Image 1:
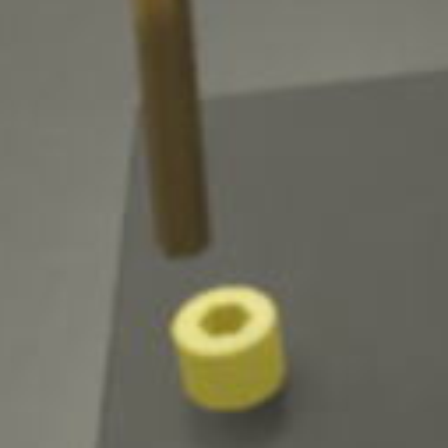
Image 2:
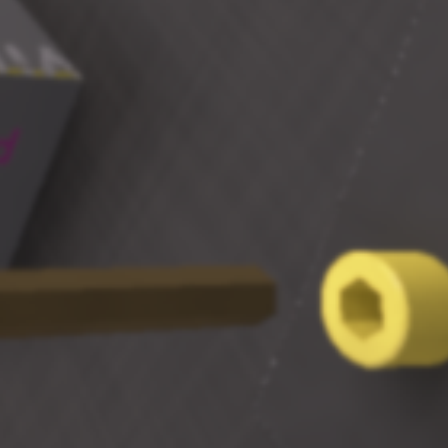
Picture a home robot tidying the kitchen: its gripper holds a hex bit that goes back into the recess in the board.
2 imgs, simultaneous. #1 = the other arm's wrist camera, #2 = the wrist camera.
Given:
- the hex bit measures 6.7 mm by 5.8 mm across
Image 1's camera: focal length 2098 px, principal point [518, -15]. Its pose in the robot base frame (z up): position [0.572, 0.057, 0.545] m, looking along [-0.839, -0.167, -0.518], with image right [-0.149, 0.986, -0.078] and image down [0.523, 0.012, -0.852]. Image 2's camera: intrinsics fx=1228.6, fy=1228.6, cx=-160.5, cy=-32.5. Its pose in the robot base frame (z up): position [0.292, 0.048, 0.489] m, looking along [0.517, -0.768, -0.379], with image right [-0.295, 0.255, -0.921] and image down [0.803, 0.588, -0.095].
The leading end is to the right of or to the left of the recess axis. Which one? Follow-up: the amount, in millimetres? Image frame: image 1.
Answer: left, 3.1 mm

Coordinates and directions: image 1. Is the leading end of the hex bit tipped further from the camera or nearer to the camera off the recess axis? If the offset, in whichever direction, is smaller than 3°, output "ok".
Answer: ok

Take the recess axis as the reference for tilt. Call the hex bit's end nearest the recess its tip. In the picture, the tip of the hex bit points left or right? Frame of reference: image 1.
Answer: left

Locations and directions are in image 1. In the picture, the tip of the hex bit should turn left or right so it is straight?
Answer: right

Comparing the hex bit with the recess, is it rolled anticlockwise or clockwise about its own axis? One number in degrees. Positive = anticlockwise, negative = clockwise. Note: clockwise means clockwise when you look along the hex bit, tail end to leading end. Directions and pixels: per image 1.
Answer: 0

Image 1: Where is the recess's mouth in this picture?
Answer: [224, 319]

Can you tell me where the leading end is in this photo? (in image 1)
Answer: [183, 246]

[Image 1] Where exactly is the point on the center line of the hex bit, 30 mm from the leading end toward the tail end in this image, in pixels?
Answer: [164, 32]

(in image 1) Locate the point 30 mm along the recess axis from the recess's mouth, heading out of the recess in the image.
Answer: [186, 122]

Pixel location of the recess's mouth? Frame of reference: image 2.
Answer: [361, 308]

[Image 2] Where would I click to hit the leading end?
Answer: [259, 294]

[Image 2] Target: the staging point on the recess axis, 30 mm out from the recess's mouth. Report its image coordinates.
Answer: [145, 311]

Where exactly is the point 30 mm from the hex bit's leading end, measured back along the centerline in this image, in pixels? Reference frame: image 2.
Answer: [47, 303]

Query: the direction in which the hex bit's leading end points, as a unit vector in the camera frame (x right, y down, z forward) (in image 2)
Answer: [0.88, 0.09, 0.46]

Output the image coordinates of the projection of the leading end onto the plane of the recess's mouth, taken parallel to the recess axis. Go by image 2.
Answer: [341, 294]

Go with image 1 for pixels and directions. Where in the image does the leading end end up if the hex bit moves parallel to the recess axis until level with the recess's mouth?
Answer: [199, 324]
